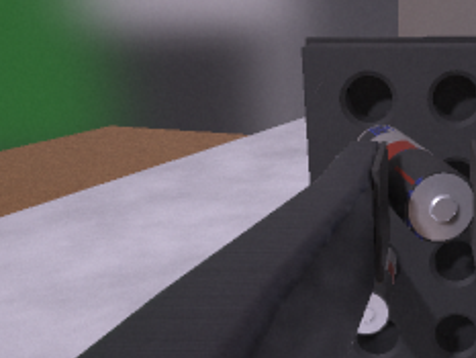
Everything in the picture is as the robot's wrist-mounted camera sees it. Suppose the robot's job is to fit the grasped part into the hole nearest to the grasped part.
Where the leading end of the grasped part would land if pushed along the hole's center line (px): (389, 121)
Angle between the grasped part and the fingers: 17°
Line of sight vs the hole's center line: 9°

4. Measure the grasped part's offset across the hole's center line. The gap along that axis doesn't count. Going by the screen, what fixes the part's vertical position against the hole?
Bring it higher

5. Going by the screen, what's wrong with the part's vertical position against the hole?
It's low
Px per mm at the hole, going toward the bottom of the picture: 3.2

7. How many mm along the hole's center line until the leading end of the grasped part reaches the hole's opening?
Hard to tell from nearly end-on: about 26 to 48 mm. A side view would help.
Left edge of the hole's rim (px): (344, 100)

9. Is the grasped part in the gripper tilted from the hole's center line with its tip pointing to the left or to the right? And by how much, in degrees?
Left, 16°

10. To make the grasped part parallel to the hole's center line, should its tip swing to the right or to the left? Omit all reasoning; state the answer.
Right
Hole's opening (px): (368, 100)
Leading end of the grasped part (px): (381, 153)
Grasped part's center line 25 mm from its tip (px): (407, 176)
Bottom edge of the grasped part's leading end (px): (382, 180)
